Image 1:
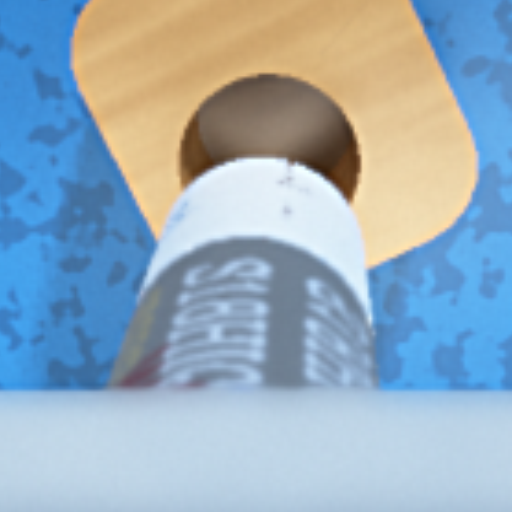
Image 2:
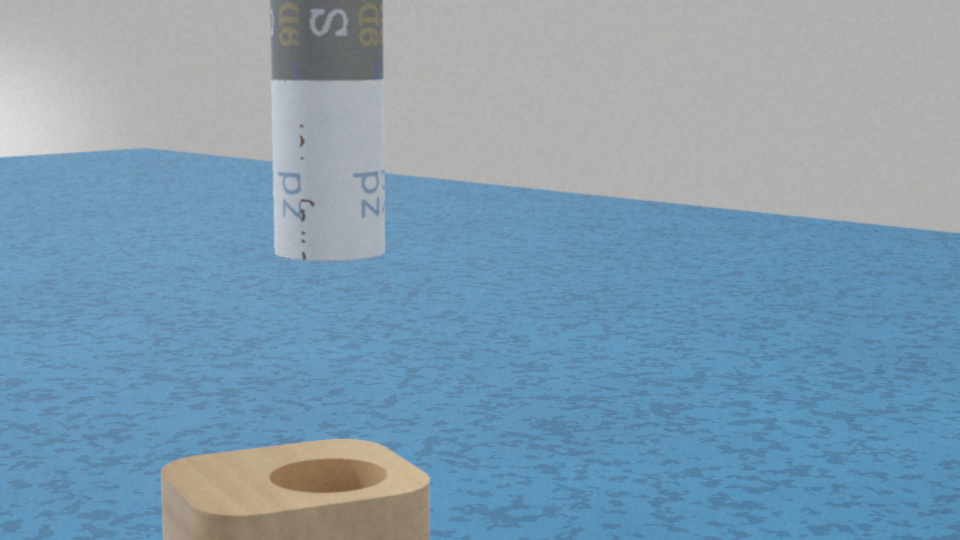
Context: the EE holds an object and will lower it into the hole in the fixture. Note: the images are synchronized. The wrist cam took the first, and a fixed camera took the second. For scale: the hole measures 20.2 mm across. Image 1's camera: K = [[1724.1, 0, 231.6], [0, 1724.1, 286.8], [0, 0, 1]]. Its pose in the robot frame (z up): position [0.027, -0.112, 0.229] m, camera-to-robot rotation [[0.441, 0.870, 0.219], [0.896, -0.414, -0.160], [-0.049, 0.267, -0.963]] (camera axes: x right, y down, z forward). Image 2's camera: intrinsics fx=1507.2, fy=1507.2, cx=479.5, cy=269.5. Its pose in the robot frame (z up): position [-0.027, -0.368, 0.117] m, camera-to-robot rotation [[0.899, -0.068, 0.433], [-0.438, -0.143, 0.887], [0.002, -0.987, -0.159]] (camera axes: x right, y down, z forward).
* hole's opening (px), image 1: (269, 164)
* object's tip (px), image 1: (261, 257)
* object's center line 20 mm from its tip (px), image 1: (254, 321)
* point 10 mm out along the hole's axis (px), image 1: (266, 183)
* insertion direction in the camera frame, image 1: [0.05, -0.27, 0.96]
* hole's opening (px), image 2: (328, 475)
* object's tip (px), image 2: (330, 254)
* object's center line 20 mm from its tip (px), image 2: (328, 134)
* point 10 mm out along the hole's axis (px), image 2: (327, 418)
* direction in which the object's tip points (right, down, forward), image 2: [0.00, 0.99, 0.15]
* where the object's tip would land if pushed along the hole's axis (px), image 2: (333, 474)
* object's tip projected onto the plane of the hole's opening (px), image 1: (272, 171)

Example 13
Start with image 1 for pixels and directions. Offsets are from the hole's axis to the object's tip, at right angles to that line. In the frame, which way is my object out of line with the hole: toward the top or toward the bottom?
bottom
